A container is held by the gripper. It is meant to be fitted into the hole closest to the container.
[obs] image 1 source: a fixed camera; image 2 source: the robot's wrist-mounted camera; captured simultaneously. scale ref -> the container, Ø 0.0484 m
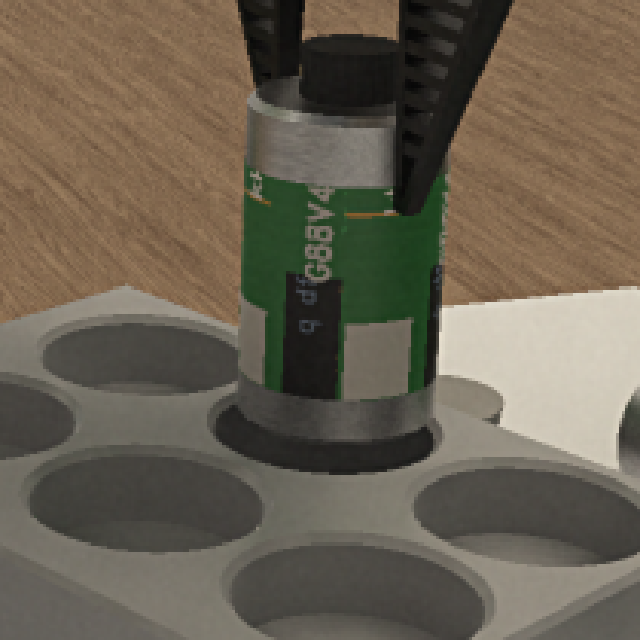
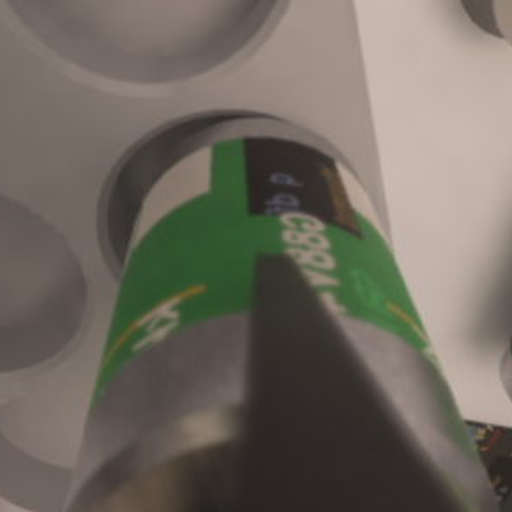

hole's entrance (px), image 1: [324, 425]
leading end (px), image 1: [334, 412]
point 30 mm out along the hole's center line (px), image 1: [333, 310]
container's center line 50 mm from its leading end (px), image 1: [344, 216]
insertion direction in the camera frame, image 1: [-0.03, 0.92, 0.39]
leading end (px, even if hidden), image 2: [254, 221]
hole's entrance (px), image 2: [229, 232]
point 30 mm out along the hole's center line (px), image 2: [230, 323]
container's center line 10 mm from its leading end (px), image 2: [256, 246]
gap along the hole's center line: 1.2 mm
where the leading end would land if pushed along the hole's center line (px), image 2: [254, 219]
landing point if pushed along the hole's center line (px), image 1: [334, 416]

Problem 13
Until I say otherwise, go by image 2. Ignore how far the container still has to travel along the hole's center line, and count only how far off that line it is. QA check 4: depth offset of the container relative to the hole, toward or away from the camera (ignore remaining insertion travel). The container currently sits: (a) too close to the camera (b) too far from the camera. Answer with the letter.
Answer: a

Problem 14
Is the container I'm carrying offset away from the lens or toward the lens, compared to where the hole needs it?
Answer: It's offset toward the lens.

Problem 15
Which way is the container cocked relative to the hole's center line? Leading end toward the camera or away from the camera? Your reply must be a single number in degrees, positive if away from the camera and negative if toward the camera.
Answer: 3

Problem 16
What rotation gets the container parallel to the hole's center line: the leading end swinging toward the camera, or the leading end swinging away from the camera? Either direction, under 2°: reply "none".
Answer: toward

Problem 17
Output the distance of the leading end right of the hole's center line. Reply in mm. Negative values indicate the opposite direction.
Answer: 5.4

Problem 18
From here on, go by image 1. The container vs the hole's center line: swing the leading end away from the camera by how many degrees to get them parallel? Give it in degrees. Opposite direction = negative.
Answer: 2

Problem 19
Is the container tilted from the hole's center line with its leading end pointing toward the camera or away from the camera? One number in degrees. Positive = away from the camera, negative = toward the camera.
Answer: -2

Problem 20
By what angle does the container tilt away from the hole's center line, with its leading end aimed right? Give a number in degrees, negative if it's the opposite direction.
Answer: 2

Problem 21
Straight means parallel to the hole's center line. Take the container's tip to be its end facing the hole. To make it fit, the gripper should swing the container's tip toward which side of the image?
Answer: Left
